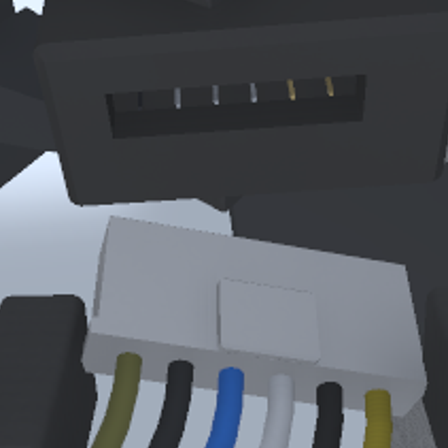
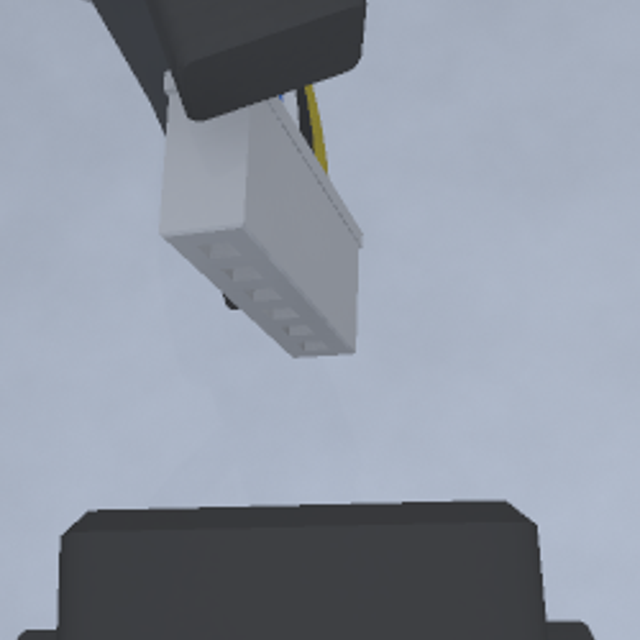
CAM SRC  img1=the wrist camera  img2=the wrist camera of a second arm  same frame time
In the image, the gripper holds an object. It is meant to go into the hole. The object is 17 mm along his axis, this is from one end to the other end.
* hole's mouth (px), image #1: (235, 107)
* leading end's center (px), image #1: (251, 258)
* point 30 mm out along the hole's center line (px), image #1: (251, 258)
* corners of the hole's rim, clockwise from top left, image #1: (104, 94), (366, 74), (362, 120), (113, 139)
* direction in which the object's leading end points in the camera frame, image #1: [0.03, -0.71, 0.70]
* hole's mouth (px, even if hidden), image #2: (255, 560)
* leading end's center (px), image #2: (272, 304)
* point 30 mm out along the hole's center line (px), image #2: (250, 287)
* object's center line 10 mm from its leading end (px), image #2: (276, 219)
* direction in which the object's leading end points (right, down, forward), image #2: [-0.06, 0.98, -0.21]
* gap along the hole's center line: 28.0 mm
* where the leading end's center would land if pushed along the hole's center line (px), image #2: (278, 559)
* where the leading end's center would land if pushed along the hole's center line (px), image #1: (237, 119)
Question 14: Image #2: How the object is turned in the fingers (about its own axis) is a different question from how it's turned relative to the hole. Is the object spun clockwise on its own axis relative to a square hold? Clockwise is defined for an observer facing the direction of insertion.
yes
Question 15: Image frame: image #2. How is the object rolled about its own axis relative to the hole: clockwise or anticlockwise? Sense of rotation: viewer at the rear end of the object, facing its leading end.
clockwise
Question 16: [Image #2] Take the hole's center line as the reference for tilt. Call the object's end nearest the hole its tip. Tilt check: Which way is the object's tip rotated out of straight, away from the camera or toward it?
The tip is rotated 3° away from the camera.
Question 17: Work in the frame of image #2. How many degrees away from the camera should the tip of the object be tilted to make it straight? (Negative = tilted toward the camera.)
-3°
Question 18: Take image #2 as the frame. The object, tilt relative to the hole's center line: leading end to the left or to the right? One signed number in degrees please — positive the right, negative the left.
-4
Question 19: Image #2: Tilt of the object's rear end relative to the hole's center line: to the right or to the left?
right
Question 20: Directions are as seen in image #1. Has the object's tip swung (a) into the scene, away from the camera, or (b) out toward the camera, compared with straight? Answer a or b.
b
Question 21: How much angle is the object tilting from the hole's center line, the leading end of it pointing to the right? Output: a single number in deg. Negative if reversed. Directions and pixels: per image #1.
3
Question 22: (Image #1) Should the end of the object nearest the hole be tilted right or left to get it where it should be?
left
